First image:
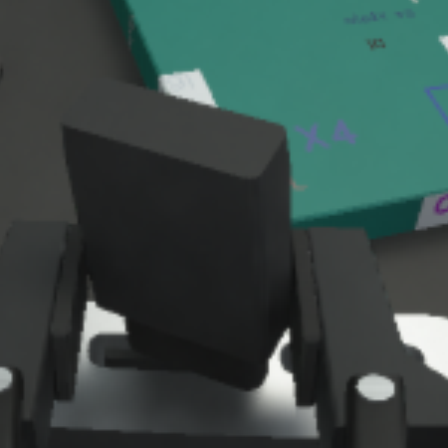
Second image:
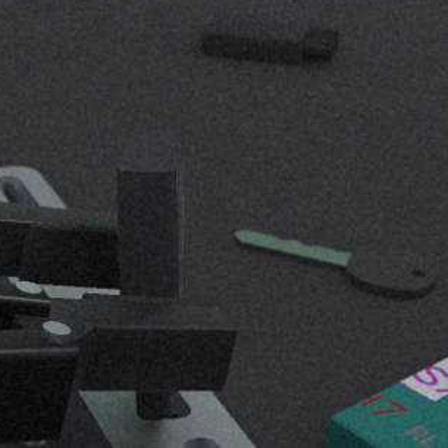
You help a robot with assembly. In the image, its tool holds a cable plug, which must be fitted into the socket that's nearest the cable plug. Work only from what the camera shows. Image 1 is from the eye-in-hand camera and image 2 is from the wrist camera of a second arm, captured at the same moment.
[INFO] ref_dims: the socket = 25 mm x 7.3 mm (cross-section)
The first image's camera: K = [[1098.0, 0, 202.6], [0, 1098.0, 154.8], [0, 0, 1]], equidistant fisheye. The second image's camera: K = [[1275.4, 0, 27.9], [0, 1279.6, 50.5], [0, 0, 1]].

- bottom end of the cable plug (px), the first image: [197, 356]
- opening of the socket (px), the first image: [163, 352]
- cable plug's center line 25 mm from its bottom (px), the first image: [185, 254]
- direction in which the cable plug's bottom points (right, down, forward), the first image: [0.06, 0.73, 0.68]
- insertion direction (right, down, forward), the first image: [-0.07, 0.73, 0.68]
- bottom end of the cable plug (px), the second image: [156, 391]
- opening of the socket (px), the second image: [154, 384]
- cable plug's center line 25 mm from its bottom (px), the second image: [153, 273]
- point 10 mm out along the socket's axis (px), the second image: [155, 341]
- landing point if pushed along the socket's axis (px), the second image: [156, 400]
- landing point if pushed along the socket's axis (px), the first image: [196, 363]
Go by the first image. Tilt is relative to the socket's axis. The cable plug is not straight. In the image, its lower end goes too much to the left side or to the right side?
right
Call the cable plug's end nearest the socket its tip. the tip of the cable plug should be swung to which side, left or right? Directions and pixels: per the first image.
left
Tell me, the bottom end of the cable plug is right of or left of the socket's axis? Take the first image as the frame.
right
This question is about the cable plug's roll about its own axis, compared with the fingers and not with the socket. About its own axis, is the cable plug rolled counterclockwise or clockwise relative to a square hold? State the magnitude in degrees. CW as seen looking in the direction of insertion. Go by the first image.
26° clockwise
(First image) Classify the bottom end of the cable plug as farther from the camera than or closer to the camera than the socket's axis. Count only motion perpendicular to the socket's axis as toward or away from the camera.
closer
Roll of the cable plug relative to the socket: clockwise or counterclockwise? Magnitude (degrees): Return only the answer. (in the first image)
26° clockwise
